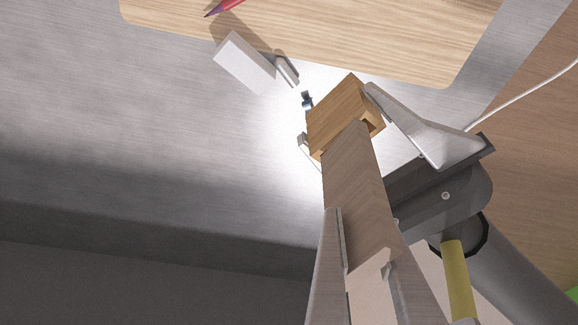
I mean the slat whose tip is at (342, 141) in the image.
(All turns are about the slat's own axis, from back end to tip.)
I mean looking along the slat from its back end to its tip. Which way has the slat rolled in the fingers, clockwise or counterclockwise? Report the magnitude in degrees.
clockwise, 30°
